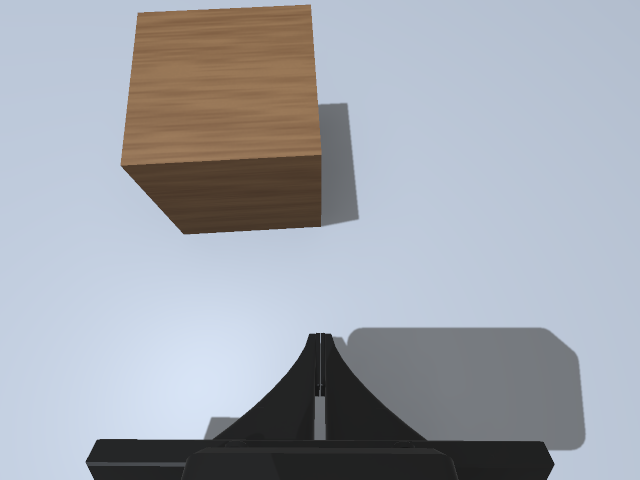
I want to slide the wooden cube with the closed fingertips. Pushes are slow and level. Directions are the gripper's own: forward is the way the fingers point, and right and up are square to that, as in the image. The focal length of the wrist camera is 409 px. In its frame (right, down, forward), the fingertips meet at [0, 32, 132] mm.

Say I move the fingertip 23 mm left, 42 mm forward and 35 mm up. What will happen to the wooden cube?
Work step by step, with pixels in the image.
The push goes from [320, 338] to [259, 186].
In the image, it goes mostly up.
The center of mass is at [240, 132]. Projected to the push's height, it's at [246, 152].
The push's line passes through the center of mass.
Pushing up, through the center of mass, slides it with almost no turn.
Answer: It slides along with almost no turn.
